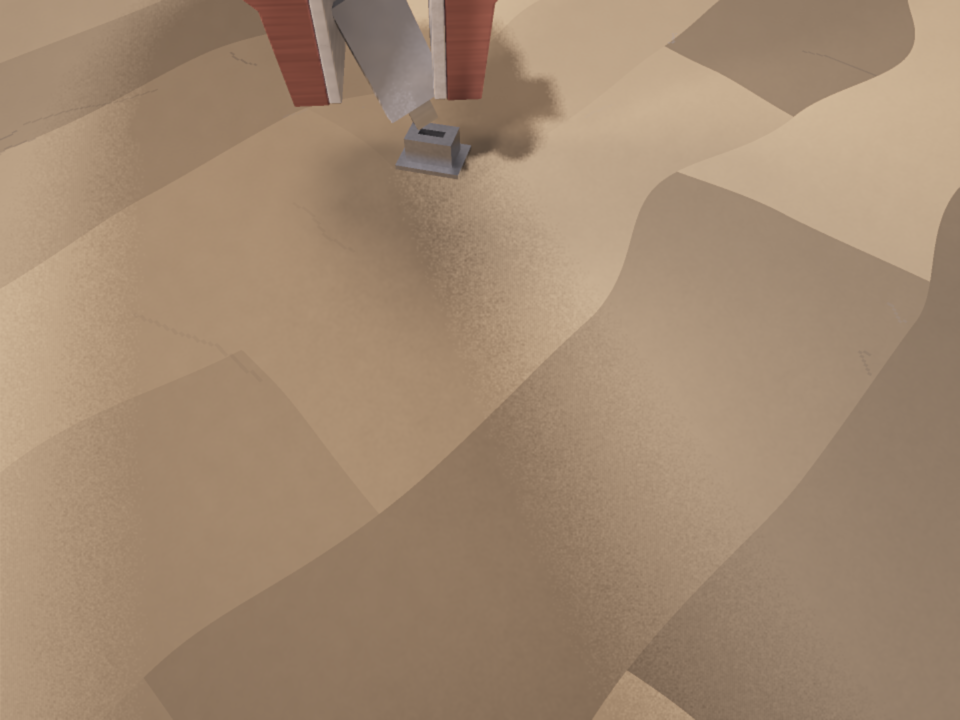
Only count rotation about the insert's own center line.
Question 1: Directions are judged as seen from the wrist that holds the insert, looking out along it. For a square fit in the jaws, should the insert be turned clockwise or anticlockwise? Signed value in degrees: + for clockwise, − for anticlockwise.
17

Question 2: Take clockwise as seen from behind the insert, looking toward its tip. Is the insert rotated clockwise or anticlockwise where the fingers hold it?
Anticlockwise
